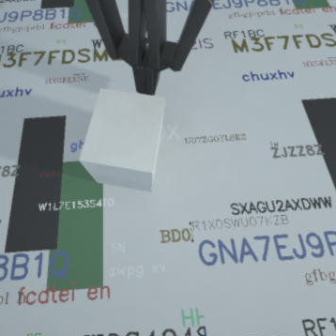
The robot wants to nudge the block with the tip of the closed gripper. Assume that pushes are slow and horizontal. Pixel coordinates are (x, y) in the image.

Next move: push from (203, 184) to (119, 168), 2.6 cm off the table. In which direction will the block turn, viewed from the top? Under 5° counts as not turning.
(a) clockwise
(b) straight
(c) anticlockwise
a
